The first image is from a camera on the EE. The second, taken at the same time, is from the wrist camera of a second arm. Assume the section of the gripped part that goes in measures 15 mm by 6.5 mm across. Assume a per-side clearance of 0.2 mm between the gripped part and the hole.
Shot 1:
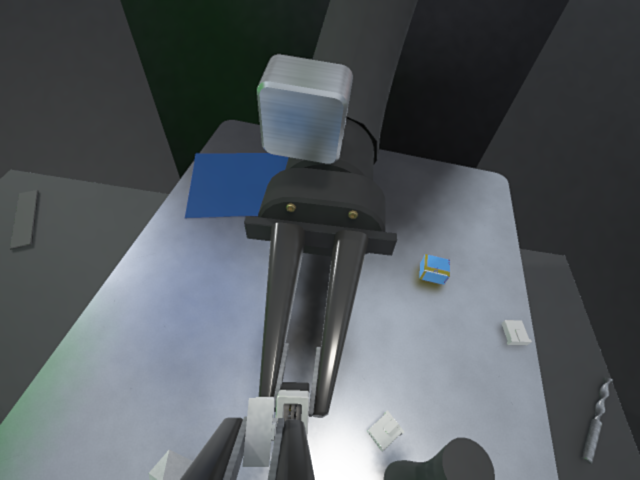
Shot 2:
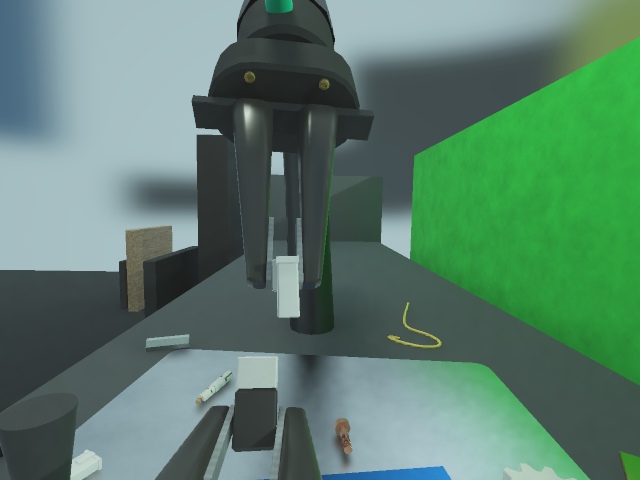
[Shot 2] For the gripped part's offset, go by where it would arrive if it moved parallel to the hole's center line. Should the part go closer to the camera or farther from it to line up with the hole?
Farther
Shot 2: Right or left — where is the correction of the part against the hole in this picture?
Left
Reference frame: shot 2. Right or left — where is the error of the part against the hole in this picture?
Right
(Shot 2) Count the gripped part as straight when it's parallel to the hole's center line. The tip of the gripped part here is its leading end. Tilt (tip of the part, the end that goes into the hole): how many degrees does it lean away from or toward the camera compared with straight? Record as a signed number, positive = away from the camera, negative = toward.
10.4°
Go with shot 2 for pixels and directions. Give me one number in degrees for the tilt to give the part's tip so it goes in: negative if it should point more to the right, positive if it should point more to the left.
+3.0°
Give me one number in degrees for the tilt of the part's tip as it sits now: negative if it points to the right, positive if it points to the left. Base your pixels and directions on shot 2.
-3.0°
